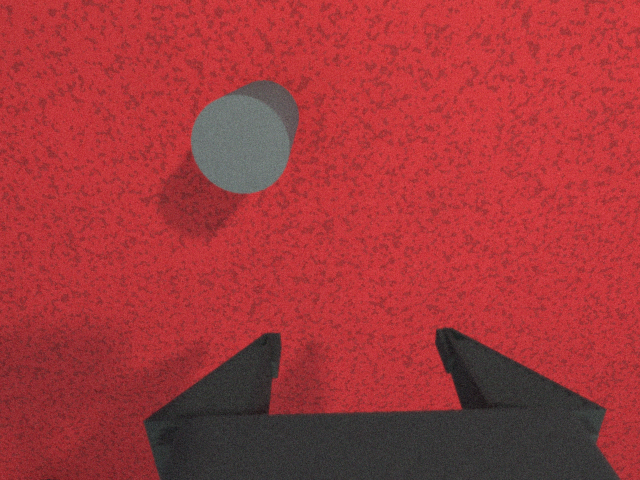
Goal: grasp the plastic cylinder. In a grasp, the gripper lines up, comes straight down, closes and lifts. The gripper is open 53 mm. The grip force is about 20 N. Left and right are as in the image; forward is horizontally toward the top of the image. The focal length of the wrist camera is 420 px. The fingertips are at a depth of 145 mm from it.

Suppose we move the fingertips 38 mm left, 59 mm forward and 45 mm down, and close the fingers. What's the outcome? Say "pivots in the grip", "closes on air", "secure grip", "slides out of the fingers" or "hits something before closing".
secure grip
